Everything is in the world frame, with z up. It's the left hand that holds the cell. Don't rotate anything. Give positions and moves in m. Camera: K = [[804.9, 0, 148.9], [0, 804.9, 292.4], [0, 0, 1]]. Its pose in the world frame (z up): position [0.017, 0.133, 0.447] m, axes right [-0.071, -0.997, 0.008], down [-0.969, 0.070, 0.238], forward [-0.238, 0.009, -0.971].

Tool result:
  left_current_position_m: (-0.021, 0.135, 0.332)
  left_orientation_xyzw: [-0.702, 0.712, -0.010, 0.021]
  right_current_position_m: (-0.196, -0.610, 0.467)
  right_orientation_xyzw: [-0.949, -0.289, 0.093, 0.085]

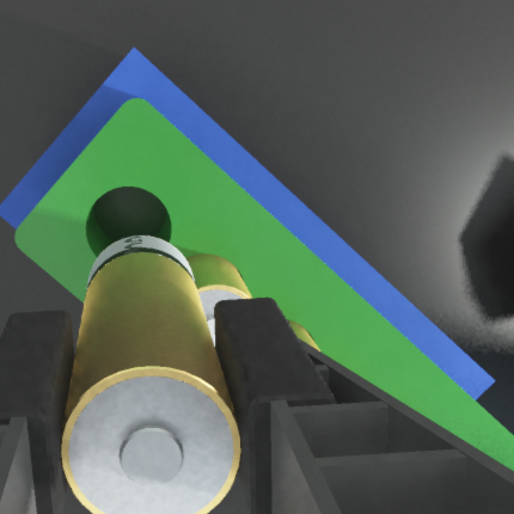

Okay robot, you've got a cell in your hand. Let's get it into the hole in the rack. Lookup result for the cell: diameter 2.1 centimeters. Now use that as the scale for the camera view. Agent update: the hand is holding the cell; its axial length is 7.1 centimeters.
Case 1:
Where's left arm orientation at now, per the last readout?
[-0.702, 0.712, -0.010, 0.021]
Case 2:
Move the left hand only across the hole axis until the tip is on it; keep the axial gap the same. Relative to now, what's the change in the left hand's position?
(0.004, 0.003, 0.000)
